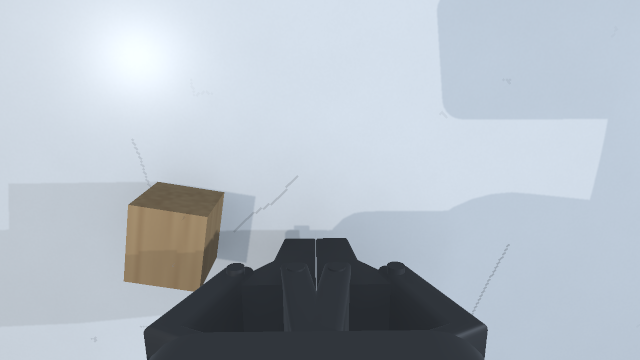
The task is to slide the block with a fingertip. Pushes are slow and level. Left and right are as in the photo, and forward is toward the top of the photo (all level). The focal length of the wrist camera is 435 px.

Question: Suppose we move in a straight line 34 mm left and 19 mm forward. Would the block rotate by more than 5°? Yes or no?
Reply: Yes
